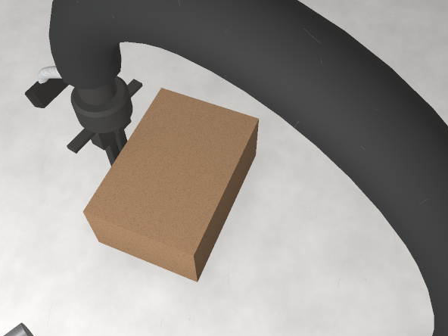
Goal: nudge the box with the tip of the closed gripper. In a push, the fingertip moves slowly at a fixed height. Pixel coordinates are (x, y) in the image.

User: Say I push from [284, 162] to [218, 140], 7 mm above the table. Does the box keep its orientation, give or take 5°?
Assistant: No

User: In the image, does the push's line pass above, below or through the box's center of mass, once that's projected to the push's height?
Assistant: Above it
